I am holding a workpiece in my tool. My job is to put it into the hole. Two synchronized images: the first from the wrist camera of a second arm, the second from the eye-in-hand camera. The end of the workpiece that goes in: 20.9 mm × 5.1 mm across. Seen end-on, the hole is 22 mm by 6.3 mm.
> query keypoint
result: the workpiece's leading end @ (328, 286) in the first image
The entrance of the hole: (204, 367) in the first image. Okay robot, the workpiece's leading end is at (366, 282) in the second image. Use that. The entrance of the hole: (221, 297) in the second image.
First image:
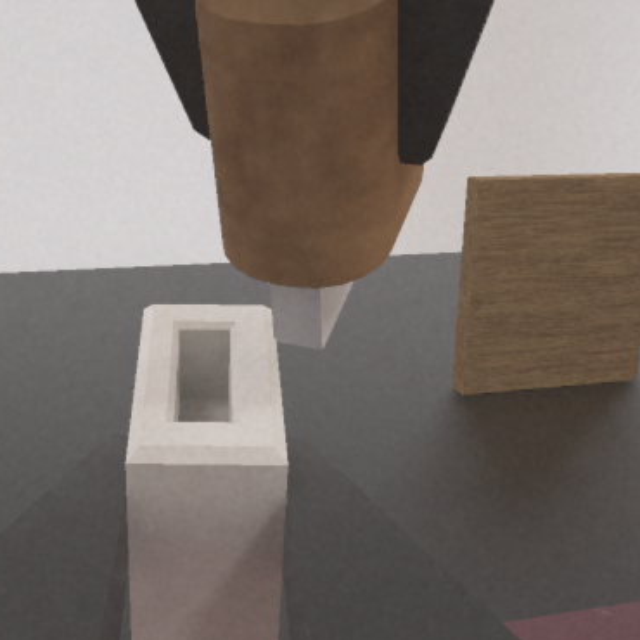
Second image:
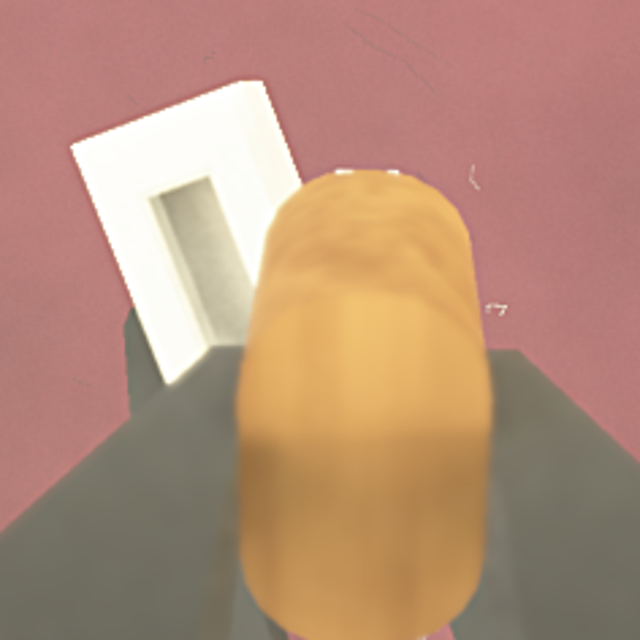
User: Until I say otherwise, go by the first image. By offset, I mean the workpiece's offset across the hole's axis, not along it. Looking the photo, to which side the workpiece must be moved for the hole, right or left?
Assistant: Left
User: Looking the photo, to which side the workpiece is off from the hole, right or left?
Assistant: Right
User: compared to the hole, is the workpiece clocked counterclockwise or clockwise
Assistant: clockwise
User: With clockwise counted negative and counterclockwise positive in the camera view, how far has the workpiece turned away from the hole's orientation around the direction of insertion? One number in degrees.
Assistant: -21°
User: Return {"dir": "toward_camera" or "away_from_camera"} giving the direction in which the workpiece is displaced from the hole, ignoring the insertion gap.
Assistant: {"dir": "toward_camera"}
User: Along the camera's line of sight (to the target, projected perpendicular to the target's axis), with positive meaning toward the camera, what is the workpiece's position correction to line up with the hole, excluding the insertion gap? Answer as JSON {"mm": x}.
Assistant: {"mm": -1.4}
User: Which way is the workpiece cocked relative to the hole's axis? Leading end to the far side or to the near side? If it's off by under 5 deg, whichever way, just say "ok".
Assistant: far side
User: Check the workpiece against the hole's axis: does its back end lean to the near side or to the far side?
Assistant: near side
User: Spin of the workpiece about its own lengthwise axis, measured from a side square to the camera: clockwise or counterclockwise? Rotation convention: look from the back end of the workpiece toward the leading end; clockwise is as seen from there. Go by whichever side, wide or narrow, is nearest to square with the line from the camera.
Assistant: clockwise
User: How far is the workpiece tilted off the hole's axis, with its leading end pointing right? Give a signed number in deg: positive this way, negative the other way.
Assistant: 6
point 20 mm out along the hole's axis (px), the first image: (205, 201)
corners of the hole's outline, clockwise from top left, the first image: (179, 323), (230, 324), (232, 418), (173, 418)
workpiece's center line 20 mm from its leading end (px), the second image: (364, 378)
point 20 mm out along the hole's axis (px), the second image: (206, 327)
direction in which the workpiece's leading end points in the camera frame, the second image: [-0.01, -0.42, 0.91]
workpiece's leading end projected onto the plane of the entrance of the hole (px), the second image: (364, 268)
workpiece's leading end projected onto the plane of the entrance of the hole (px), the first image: (321, 378)
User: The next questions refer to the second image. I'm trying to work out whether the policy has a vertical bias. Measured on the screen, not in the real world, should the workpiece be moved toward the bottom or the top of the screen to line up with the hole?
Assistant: Bottom
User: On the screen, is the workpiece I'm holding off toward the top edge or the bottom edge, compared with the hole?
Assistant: top
